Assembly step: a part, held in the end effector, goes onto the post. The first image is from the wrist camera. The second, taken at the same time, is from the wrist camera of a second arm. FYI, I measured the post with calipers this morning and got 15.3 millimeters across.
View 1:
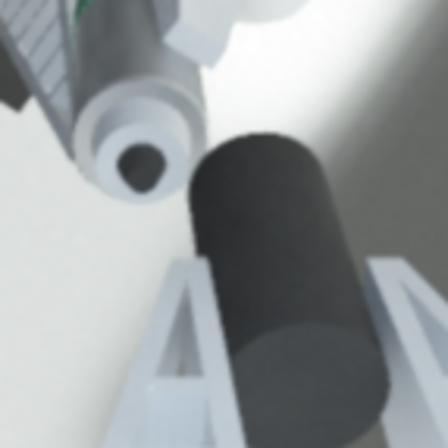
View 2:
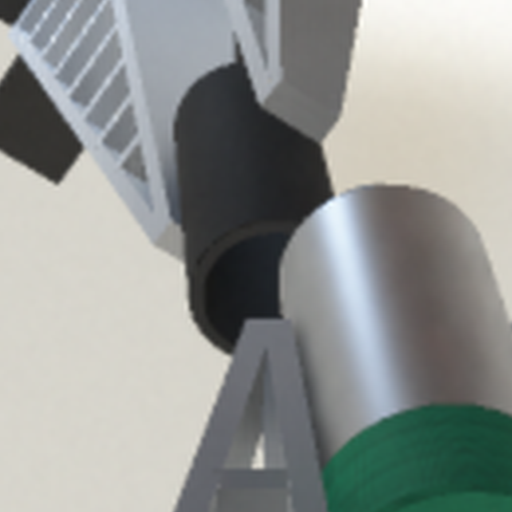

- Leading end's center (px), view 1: (256, 192)
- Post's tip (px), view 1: (142, 180)
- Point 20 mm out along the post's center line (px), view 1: (145, 252)
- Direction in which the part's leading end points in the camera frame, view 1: [0.01, -0.58, 0.82]
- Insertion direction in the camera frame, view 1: [0.03, -0.57, 0.82]
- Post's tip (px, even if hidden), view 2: (368, 217)
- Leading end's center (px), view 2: (271, 294)
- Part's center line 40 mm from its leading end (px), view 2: (247, 148)
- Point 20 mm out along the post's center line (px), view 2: (348, 136)
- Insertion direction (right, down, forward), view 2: [-0.02, 0.57, -0.82]
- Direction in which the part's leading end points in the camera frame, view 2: [-0.01, 0.55, -0.83]
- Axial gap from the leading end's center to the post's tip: 4.6 mm
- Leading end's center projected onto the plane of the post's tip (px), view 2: (274, 315)
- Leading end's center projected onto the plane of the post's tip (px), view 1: (253, 176)
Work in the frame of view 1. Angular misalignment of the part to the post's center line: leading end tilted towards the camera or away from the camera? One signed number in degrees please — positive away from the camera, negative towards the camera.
-1
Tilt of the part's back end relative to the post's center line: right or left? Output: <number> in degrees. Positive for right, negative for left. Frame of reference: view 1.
1
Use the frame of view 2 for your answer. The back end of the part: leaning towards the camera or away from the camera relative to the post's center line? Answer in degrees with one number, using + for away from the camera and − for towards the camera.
1
